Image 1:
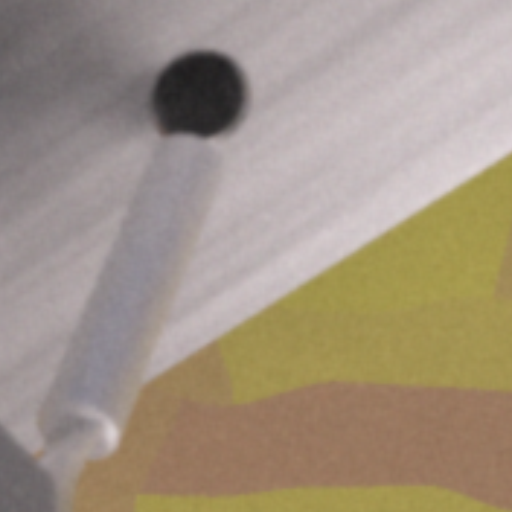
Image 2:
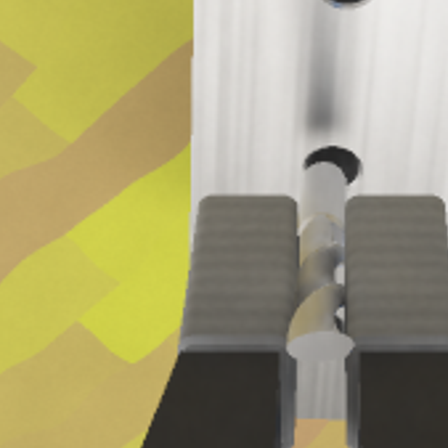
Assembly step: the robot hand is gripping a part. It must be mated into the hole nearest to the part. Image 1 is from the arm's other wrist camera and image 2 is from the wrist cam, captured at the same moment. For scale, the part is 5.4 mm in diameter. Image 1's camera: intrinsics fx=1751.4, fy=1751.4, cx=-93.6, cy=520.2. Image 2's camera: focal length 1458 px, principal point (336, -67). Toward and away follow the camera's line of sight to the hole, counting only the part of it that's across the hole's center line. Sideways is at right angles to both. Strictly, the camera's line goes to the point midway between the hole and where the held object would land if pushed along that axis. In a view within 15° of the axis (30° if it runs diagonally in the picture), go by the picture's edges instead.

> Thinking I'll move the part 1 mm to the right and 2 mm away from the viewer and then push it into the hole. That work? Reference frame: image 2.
Not yet. Swing the part's back end 28° away from the viewer, pivoting on its leading end. Then make that move, and push it straight in.
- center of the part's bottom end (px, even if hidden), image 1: (189, 160)
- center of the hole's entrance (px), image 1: (199, 100)
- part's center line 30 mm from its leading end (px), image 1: (62, 466)
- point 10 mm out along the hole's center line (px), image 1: (219, 152)
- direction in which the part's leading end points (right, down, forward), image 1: [0.35, -0.75, 0.56]
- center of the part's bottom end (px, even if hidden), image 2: (323, 183)
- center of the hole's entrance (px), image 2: (332, 170)
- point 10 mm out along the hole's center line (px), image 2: (332, 224)
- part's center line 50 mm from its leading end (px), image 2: (321, 305)
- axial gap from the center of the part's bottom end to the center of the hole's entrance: 5 mm
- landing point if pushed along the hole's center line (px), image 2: (324, 154)
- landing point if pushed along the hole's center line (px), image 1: (179, 131)
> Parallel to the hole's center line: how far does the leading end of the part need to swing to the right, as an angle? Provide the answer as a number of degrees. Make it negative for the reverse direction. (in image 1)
-27
